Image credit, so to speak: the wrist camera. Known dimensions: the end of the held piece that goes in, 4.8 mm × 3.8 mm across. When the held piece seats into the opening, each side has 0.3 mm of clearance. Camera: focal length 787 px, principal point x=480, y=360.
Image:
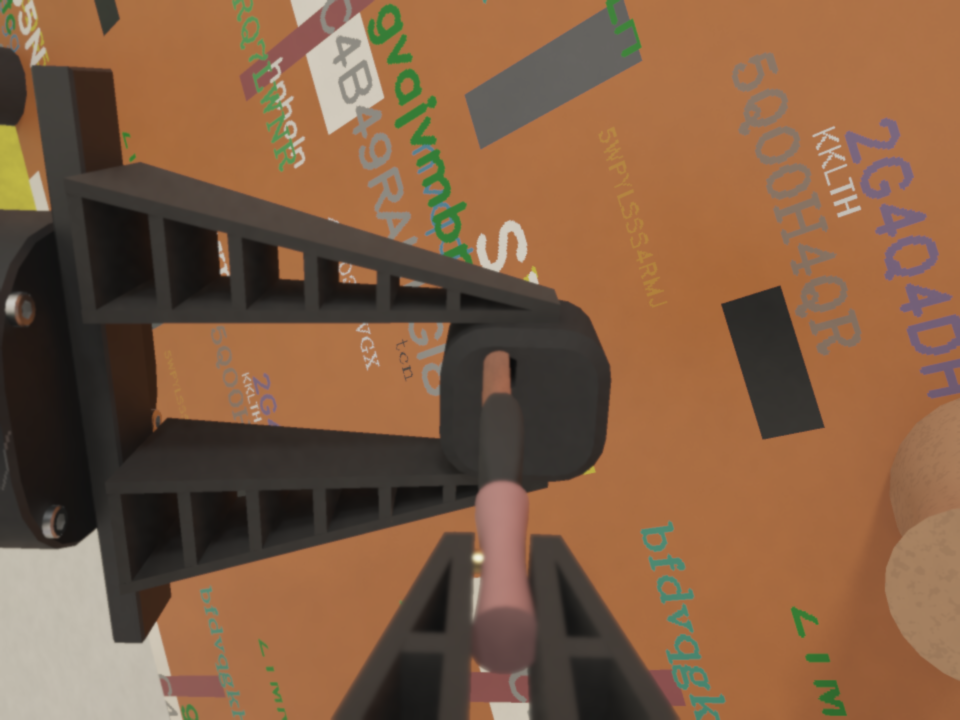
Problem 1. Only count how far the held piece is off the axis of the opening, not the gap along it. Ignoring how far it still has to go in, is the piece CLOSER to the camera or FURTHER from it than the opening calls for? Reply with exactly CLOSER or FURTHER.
CLOSER
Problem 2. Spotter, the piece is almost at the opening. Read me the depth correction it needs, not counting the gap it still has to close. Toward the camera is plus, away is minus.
-2 mm
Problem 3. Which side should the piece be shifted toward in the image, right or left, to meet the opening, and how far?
Right, 1 mm
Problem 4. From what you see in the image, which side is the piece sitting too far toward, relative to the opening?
The left
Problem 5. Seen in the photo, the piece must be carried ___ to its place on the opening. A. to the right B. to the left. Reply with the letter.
A
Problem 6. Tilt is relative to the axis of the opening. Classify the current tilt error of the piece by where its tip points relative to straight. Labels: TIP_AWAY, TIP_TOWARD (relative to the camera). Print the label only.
TIP_TOWARD
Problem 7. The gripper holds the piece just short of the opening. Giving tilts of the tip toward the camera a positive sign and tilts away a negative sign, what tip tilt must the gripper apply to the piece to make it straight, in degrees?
-5.2°
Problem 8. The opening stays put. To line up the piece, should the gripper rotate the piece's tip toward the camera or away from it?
Rotate the tip 5.2° away from the camera.
